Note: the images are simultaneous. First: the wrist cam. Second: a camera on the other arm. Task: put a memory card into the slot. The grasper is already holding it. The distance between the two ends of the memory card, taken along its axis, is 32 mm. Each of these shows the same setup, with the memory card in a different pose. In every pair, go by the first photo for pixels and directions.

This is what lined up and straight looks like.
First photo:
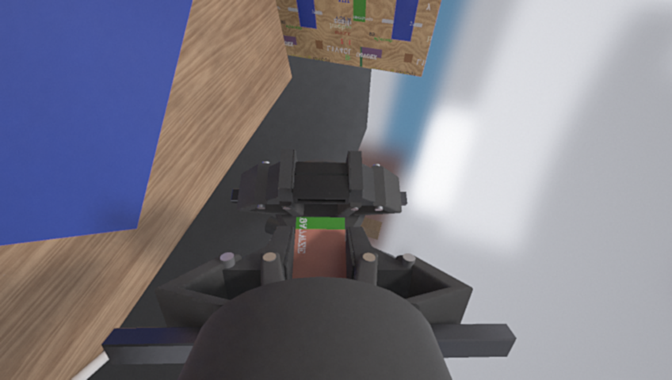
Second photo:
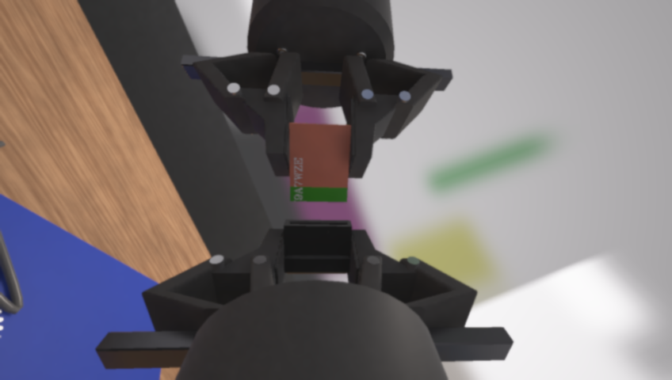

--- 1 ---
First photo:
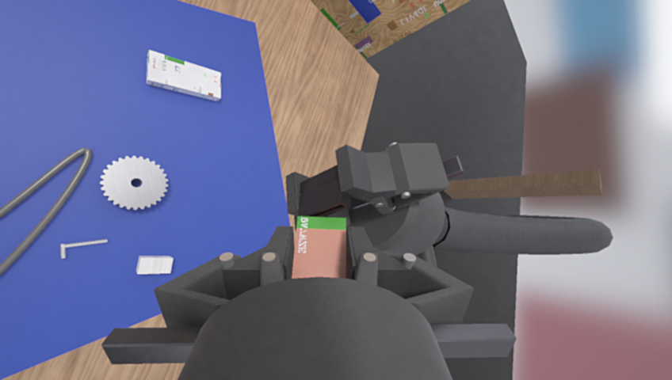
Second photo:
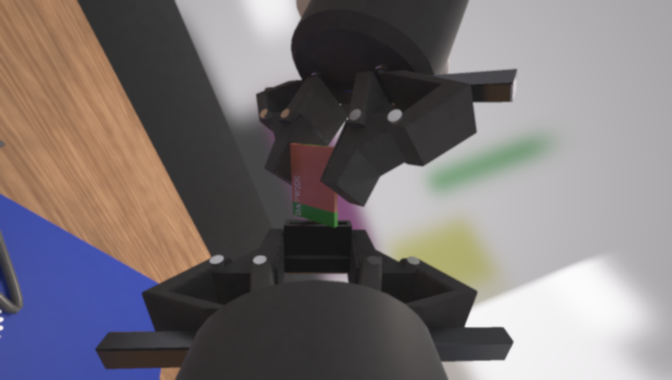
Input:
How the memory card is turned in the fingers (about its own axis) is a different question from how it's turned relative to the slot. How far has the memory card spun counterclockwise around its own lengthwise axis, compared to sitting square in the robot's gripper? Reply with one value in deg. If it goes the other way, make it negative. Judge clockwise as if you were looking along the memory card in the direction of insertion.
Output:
0
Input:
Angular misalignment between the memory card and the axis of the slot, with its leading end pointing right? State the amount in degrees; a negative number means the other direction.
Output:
+2
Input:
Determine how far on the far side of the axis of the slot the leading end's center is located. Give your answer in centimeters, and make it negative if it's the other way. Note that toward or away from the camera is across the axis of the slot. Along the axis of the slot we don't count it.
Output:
+0.2
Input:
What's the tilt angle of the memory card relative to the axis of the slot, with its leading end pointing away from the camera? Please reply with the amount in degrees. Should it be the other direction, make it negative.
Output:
-1
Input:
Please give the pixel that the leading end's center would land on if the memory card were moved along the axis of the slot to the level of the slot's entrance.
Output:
(321, 215)
